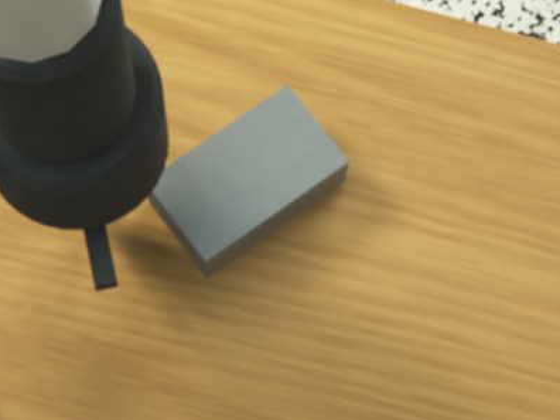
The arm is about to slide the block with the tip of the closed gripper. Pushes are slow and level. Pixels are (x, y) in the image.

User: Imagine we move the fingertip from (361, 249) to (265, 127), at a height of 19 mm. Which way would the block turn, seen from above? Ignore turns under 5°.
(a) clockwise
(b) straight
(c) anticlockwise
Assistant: c

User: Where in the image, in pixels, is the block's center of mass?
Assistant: (246, 182)

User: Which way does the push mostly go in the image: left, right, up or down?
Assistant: up
